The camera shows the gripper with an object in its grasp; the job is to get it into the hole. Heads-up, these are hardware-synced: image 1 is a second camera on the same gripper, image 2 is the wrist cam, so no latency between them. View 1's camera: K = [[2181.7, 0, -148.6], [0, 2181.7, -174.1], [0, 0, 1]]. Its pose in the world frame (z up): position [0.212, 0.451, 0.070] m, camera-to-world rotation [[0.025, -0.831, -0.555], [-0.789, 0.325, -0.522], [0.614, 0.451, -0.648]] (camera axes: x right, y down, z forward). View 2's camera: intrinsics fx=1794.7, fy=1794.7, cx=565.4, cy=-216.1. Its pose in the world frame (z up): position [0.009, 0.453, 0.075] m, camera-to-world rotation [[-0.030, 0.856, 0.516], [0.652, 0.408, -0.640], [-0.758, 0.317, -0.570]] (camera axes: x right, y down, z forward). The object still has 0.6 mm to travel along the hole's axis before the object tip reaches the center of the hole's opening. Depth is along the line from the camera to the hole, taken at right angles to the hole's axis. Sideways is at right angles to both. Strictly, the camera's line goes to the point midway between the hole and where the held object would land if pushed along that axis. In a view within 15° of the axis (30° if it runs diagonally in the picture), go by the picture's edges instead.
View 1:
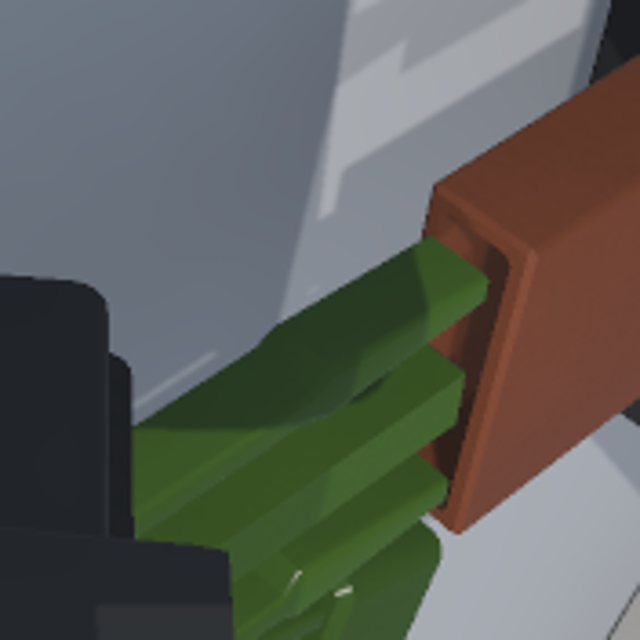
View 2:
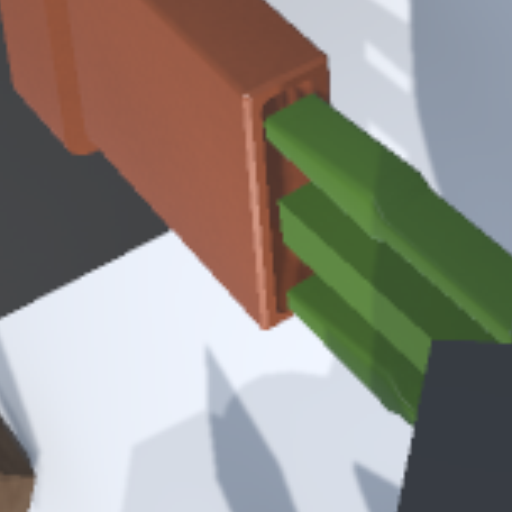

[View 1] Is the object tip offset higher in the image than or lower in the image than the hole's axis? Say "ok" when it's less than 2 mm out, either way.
ok
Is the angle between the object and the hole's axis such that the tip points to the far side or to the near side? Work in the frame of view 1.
Near side
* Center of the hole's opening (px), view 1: (443, 367)
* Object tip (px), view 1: (436, 371)
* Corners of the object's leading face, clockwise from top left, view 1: (427, 232), (489, 277), (444, 502), (388, 456)
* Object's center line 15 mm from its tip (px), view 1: (262, 492)
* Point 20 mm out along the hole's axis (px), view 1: (215, 527)
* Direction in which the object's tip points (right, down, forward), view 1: [0.80, -0.35, 0.48]
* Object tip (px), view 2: (301, 204)
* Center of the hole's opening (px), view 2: (296, 199)
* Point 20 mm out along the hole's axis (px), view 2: (453, 356)
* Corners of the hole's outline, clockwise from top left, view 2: (260, 102), (318, 74), (329, 287), (276, 317)
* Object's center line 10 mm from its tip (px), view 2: (379, 273)
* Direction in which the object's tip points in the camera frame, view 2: [-0.67, -0.36, 0.65]
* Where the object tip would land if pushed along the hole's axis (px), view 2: (297, 199)
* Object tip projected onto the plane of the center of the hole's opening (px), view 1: (442, 367)
